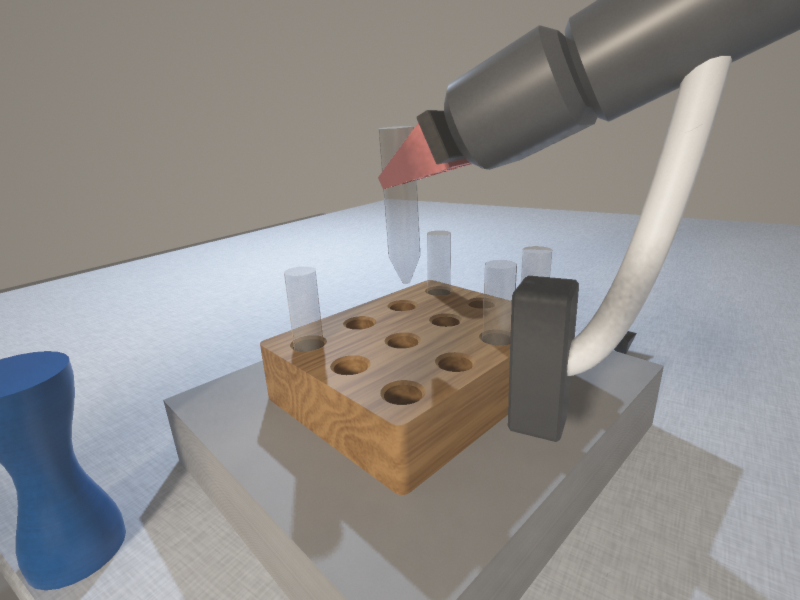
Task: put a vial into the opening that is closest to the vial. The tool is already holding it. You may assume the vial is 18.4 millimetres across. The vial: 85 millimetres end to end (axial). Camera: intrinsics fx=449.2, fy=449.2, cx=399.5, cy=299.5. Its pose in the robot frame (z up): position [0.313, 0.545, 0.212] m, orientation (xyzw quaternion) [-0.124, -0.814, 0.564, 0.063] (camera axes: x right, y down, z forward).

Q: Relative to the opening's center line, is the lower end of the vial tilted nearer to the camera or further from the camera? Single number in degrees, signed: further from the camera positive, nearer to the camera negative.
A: 3
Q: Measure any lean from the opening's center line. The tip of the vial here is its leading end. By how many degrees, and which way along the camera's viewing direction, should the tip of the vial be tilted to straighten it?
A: 3° toward the camera
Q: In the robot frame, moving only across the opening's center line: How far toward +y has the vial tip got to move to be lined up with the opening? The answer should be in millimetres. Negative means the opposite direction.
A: -3
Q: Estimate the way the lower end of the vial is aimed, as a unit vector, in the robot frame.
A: [-0.04, -0.04, -1.00]
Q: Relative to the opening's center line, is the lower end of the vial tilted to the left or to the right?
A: Right
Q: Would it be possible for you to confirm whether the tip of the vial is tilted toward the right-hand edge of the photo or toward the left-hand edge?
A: It is tilted toward the right-hand edge.
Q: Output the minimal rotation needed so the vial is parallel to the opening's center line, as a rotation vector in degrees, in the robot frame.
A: [2, -2, 0]
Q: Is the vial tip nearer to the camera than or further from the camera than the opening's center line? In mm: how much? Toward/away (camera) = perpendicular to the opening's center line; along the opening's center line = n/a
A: 2 mm nearer
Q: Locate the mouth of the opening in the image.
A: (402, 340)
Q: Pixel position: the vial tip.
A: (406, 282)
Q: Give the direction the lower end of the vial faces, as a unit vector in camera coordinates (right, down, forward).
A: [0.06, 0.91, 0.40]
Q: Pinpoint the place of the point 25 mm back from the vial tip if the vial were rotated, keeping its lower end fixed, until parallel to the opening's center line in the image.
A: (404, 240)
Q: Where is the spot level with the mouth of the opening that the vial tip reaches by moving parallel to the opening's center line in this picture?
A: (408, 341)
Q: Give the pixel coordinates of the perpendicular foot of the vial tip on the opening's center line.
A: (400, 281)
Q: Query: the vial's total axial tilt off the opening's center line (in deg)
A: 3
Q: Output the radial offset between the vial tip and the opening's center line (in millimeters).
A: 4
